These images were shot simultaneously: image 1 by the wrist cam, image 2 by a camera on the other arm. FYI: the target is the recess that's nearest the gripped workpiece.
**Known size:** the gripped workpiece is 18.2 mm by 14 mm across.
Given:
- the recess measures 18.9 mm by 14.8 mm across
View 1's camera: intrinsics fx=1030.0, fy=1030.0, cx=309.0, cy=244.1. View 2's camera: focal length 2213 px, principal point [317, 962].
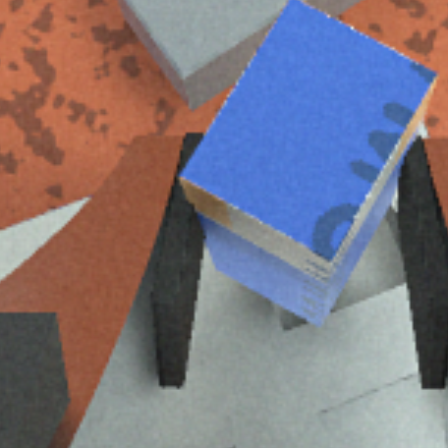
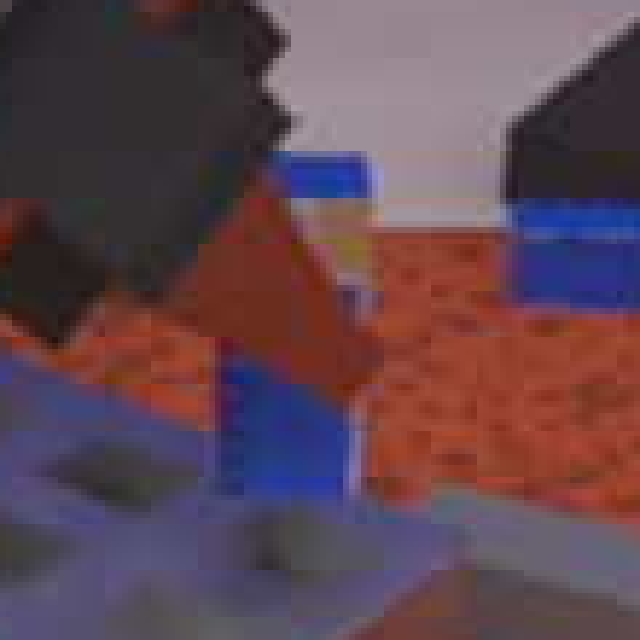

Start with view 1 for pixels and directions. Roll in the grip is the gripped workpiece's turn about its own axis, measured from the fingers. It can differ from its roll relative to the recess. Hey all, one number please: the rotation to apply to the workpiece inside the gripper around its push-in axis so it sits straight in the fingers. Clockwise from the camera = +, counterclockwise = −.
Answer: -29°
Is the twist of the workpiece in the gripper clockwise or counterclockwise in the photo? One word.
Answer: clockwise
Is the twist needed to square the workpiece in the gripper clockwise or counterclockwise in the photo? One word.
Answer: counterclockwise
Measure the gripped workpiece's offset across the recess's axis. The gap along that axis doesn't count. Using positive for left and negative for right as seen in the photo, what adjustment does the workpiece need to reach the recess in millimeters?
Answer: -3.3 mm
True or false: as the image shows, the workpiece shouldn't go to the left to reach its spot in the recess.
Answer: True
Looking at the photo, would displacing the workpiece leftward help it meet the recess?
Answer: No
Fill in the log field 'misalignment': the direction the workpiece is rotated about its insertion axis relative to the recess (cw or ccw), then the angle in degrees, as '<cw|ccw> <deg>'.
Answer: ccw 38
